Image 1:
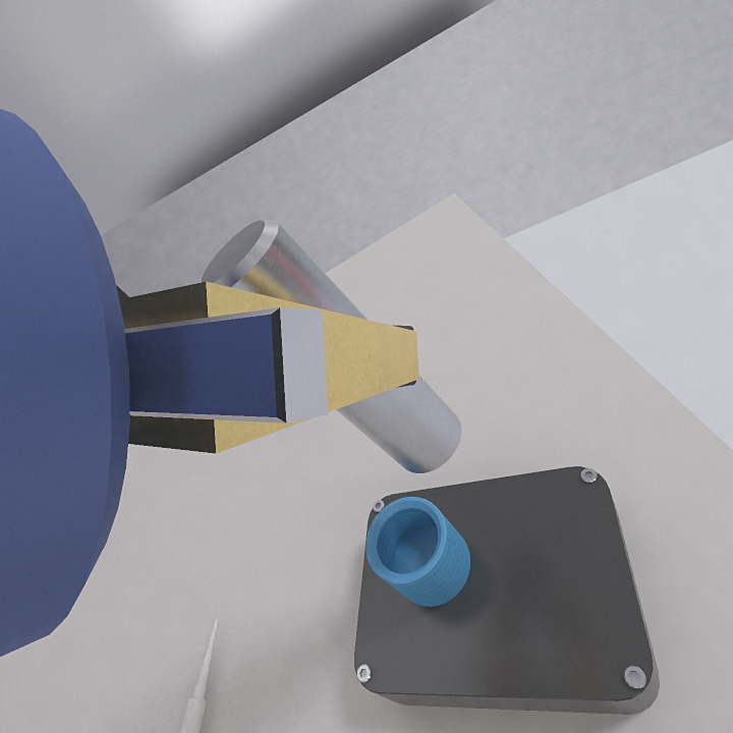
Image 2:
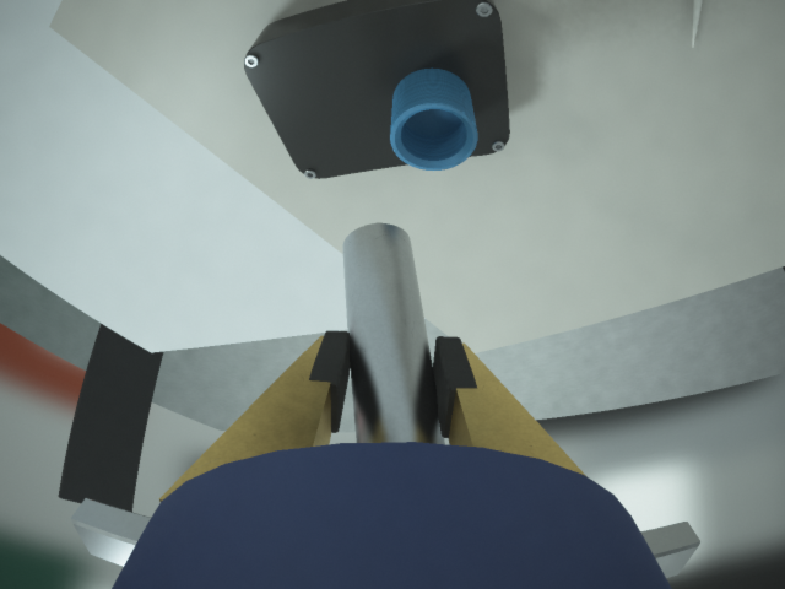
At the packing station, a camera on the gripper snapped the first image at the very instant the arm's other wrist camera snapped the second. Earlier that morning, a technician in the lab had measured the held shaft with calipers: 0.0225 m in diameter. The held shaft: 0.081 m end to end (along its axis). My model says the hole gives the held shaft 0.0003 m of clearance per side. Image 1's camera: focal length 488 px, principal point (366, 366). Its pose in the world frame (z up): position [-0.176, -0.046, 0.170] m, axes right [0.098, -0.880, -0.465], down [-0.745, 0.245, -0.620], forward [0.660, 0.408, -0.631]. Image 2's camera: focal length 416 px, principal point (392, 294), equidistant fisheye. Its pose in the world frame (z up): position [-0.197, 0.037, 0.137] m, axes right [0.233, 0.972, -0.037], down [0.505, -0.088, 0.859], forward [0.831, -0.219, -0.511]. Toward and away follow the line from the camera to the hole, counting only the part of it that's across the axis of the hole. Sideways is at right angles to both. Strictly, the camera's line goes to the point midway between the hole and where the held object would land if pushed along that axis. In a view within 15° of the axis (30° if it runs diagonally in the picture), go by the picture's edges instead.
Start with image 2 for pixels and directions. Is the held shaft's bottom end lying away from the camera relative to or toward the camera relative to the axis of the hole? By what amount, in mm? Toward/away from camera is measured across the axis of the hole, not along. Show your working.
Image 2: tip at (376, 241), hole at (434, 139)
Image 1: tip at (431, 442), hole at (404, 537)
Let g be the gap along the axis, d the offset away from image 2's camera, and s the offset to the right in image 2
s ≈ -18.6 mm
In image 2 it looks 32.4 mm out along the axis: 0.61 g + 0.78 d + 0.08 s = 32.4
In image 1 it looks -26.0 mm across the axis (down is positive): -0.86 d + 0.51 s = -26.0
Solving: g = 31.0 mm, d = 19.2 mm
Answer: Away, 19.2 mm

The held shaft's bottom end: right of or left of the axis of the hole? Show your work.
Tip at (376, 241), hole at (434, 139)
Gap along the axis ≈ 30.6 mm
Pushed straight in, it lands at (381, 178)
Its miss has a component of 51.9 px left
Scale that way ≈ 2.79 px/mm
Offset = 51.9 / 2.79 = 18.6 mm
Answer: Left

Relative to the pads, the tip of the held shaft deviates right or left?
Left

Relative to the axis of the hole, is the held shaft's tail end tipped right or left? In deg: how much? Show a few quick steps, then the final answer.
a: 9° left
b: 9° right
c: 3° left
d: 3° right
Tip at (376, 241)
50 mm back along its center line: (393, 385)
If it were straight, that would be at (366, 388)
The difference has a component of 27.6 px right
At about 3.69 px/mm, that's 27.6 / 3.69 = 7.5 mm
Its tail end leans asin(7.5 / 50) = 9° that way, so its tip points left
Answer: b

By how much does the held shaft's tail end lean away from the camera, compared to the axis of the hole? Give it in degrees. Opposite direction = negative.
-1

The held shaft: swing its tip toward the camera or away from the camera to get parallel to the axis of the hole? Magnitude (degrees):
Toward, 1°
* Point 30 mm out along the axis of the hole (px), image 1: (363, 497)
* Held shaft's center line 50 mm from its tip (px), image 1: (326, 342)
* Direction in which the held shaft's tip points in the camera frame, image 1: [0.59, 0.58, 0.56]
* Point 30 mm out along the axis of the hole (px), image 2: (437, 201)
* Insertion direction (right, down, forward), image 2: [0.04, -0.86, 0.51]
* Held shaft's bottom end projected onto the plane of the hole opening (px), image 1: (465, 489)
